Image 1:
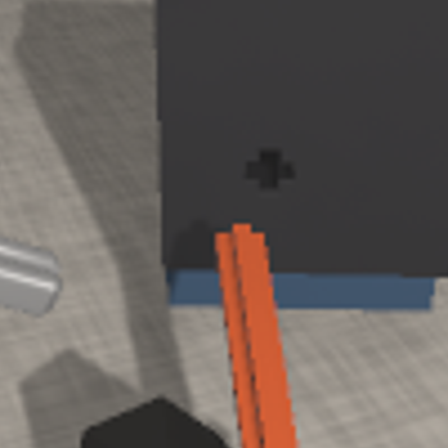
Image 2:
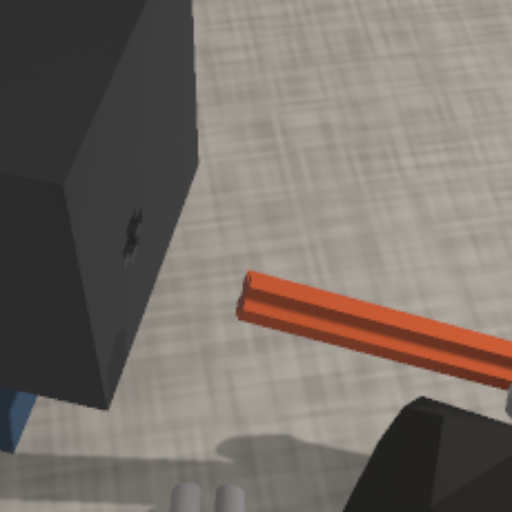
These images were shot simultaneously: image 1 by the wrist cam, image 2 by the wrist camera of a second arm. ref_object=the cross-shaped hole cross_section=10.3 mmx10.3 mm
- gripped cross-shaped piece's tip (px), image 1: (238, 239)
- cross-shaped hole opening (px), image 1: (269, 171)
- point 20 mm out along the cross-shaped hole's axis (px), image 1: (270, 221)
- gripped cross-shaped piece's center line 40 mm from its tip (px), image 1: (263, 409)
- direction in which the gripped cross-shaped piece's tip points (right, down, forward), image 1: [-0.15, -0.80, 0.58]
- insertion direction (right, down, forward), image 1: [-0.04, -0.61, 0.79]
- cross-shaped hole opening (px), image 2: (133, 237)
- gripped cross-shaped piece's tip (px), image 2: (243, 294)
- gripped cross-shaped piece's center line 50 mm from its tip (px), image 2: (489, 360)
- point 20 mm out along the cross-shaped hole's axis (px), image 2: (235, 258)
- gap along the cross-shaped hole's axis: 23 mm
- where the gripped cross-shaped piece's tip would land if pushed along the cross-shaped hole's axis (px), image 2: (124, 269)
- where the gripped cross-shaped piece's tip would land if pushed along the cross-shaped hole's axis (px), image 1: (240, 180)

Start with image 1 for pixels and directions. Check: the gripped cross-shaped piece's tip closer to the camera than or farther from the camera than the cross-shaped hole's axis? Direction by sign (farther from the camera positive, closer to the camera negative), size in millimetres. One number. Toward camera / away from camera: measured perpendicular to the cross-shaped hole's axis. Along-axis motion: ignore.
2

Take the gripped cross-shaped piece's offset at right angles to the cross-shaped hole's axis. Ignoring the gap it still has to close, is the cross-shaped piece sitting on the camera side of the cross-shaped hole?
No

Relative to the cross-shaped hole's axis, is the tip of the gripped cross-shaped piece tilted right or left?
left

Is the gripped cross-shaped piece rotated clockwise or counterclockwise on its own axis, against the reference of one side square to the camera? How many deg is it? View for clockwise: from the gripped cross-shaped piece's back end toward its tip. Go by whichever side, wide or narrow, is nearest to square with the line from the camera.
Hard to tell from this view: probably between 27° clockwise and 1° counterclockwise. I'd look again from closer, or from another side.

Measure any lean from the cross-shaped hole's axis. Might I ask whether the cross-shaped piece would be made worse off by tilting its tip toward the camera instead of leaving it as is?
Yes

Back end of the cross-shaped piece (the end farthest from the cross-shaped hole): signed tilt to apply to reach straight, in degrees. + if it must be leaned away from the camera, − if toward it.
-17°
